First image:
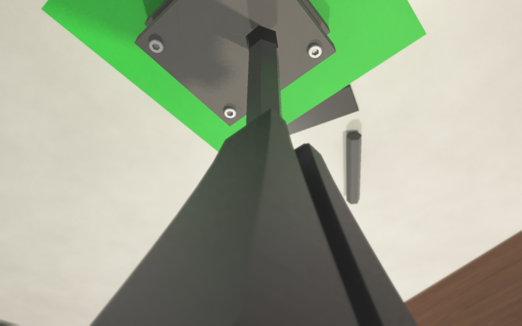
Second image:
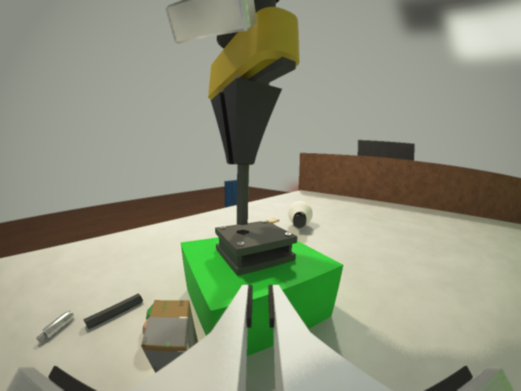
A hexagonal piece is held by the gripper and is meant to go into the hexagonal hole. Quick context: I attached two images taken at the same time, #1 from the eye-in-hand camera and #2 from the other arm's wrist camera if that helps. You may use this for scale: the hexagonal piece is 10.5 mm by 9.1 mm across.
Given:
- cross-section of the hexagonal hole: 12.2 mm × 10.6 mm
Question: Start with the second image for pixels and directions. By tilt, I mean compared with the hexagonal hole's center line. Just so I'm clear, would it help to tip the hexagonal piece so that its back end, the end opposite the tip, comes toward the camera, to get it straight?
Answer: Yes

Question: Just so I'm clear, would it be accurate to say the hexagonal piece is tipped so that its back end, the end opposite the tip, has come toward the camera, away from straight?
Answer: No

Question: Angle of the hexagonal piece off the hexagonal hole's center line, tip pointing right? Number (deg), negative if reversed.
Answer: -1

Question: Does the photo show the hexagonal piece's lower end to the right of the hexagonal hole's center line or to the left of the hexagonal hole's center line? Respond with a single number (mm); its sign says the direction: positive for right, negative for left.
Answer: 0

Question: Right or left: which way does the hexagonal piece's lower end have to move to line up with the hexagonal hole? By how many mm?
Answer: 0 mm

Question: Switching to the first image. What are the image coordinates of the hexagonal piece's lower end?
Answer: (263, 53)

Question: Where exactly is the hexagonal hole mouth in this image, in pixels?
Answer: (262, 42)

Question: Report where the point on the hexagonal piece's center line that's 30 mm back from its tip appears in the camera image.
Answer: (264, 107)

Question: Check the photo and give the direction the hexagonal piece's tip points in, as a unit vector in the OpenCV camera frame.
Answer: [0.00, -0.71, 0.70]

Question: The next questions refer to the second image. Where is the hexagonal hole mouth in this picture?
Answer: (242, 231)

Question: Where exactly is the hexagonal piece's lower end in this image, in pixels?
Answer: (242, 223)

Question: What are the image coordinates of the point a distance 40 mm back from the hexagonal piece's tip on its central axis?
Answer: (243, 174)

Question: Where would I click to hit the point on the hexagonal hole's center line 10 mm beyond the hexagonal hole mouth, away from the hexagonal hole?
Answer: (242, 220)

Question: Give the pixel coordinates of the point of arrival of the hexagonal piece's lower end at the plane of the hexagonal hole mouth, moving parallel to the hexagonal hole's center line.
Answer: (242, 231)

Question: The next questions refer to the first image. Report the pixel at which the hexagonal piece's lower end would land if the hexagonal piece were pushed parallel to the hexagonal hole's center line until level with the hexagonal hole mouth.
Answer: (263, 43)

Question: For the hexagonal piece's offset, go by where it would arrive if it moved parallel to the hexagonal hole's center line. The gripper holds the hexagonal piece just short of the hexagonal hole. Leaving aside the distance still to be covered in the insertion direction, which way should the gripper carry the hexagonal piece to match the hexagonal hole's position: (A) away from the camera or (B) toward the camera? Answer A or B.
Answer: B

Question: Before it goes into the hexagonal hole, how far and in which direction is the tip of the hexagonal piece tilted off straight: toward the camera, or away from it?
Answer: 2° toward the camera

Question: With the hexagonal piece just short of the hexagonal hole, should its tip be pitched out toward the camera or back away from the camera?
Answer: Back away from the camera
